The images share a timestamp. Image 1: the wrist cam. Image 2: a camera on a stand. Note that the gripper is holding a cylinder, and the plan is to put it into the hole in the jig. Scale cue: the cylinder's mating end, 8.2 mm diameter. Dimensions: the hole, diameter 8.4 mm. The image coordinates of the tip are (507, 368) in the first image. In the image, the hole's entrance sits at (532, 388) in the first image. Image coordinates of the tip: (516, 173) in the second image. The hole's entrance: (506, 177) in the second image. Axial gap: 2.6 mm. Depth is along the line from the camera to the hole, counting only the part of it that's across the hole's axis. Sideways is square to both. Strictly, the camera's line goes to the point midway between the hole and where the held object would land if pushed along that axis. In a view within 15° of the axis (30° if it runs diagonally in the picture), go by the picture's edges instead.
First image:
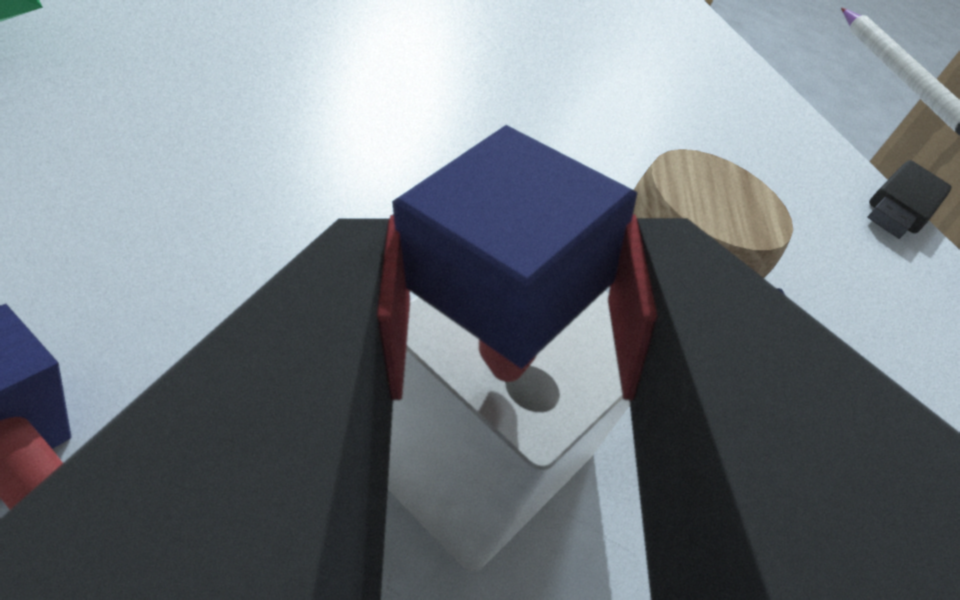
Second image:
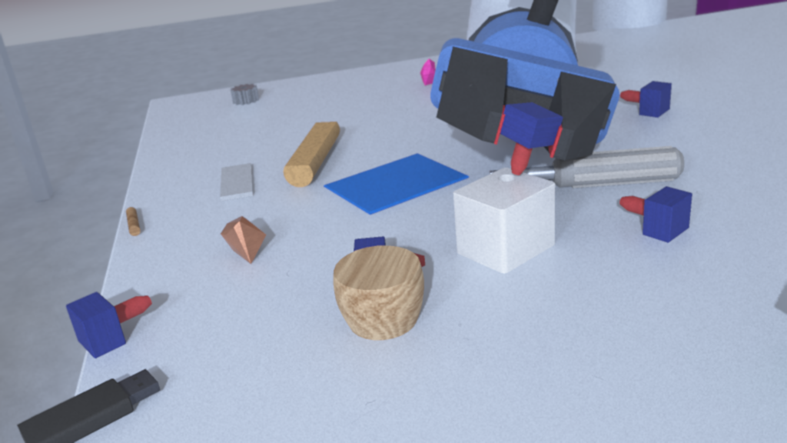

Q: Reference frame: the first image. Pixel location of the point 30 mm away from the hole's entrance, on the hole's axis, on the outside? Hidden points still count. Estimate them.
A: (619, 236)
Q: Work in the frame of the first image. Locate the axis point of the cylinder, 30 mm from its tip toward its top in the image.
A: (514, 206)
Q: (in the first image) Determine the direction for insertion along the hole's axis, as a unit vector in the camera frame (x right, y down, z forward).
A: [-0.29, 0.67, 0.69]
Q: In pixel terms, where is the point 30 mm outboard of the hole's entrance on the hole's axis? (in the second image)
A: (504, 118)
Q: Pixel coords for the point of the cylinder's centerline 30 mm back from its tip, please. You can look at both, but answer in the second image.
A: (533, 114)
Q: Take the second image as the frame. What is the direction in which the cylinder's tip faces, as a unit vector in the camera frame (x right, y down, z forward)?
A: [-0.20, 0.88, 0.44]
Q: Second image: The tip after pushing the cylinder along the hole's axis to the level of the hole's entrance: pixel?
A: (516, 178)
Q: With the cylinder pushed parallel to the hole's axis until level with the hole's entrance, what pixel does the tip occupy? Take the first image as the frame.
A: (501, 379)
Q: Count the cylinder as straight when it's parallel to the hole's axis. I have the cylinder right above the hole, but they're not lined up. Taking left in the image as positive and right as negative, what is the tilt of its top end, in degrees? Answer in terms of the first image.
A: 14.2°
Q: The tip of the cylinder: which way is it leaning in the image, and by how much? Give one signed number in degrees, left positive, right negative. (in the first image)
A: -14.2°
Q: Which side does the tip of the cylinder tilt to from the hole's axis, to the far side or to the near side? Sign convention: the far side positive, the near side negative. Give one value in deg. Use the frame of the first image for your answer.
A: 9.1
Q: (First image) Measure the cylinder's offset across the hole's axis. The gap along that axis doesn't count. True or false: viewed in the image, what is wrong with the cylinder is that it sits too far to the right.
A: False
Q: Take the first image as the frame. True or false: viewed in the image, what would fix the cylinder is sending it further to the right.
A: True
